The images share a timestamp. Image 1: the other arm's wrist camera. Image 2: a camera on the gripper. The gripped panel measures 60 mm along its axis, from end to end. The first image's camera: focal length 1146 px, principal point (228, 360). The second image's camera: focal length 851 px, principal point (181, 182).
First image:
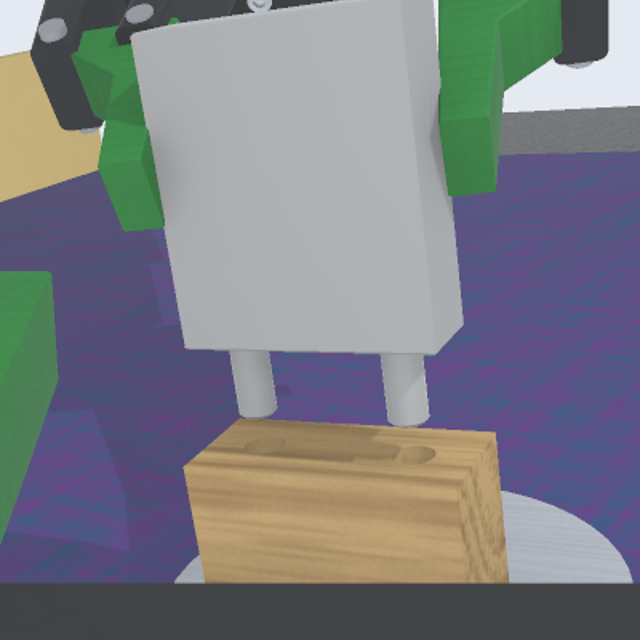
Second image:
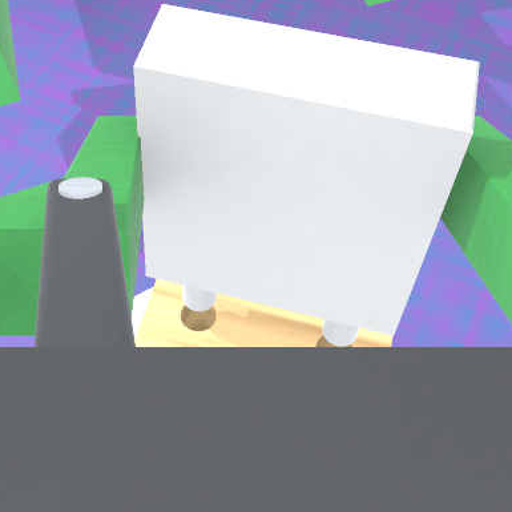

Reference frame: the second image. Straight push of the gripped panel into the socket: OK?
Yes. It's lined up and straight, so push it straight in.

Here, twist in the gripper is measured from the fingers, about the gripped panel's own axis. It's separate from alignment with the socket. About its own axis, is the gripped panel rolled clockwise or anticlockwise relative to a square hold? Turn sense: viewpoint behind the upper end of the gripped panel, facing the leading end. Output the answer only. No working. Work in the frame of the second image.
clockwise

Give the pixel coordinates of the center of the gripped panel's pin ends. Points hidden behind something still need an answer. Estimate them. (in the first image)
(331, 417)

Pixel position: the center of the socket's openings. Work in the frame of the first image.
(336, 449)

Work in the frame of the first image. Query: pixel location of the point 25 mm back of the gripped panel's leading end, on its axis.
(309, 258)

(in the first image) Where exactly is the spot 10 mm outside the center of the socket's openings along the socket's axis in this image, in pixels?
(328, 389)

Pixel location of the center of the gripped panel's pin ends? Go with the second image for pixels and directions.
(268, 315)

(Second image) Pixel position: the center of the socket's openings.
(265, 332)

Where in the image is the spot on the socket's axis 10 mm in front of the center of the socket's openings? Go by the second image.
(270, 302)

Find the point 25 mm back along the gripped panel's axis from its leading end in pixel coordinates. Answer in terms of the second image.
(281, 231)

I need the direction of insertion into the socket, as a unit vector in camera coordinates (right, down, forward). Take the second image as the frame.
[0.00, 0.64, 0.77]

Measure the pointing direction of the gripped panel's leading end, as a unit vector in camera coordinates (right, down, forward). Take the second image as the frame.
[0.00, 0.63, 0.77]

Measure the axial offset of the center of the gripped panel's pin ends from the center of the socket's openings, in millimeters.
5.6 mm

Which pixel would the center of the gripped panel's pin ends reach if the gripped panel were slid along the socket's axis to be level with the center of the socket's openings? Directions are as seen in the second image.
(265, 331)

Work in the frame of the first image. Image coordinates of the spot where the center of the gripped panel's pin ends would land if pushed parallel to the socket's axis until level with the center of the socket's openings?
(336, 450)
